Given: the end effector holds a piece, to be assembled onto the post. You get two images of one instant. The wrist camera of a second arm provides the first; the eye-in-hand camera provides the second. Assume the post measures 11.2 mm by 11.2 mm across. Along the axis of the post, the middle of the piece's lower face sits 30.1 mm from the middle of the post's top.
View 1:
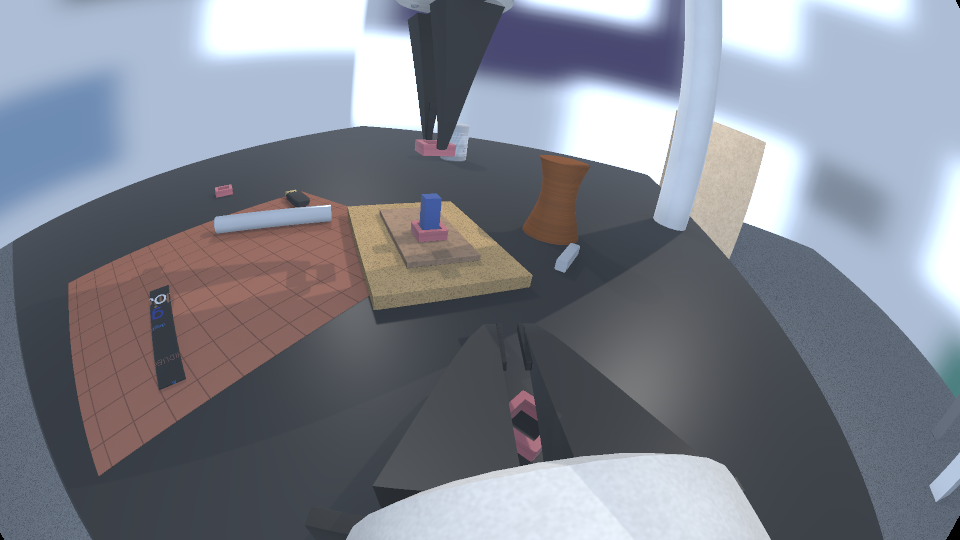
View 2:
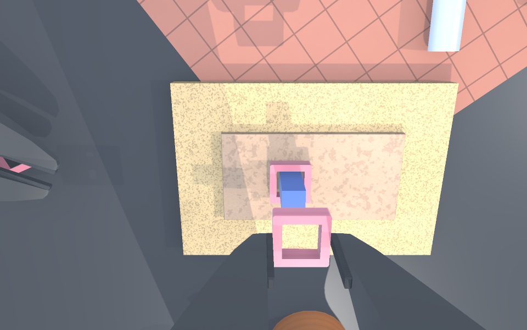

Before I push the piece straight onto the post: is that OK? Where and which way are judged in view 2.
Yes. It's lined up and straight, so slide it straight on.
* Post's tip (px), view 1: (431, 196)
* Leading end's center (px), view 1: (434, 153)
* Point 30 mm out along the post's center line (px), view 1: (435, 153)
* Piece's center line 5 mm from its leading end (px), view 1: (435, 145)
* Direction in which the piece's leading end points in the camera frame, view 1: [-0.12, 0.88, 0.46]
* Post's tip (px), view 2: (293, 201)
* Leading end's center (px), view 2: (299, 232)
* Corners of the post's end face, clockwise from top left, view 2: (281, 190), (306, 190), (305, 212), (281, 212)
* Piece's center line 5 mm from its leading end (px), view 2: (300, 238)
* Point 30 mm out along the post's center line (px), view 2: (299, 233)
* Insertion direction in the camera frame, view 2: [0.00, -0.32, 0.95]
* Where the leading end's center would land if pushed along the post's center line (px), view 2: (293, 200)
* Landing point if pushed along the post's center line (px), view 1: (430, 196)
